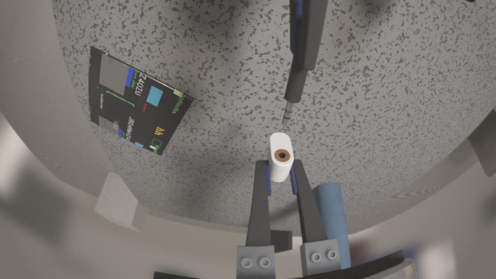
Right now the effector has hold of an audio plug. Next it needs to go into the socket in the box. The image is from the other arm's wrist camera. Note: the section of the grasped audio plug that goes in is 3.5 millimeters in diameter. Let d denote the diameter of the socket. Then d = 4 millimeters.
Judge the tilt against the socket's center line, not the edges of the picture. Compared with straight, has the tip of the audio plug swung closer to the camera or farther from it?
closer
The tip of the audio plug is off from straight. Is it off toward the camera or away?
toward
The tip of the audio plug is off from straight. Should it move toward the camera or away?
away
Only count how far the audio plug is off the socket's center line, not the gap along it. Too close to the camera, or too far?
Too far.
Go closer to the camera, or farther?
Closer.
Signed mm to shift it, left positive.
-2.1 mm
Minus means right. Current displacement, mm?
2.1 mm
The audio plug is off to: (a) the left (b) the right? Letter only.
a
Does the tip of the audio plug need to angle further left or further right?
Further right
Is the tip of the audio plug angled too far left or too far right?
Too far left
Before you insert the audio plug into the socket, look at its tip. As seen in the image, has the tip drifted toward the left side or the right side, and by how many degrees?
The left side, 3 degrees
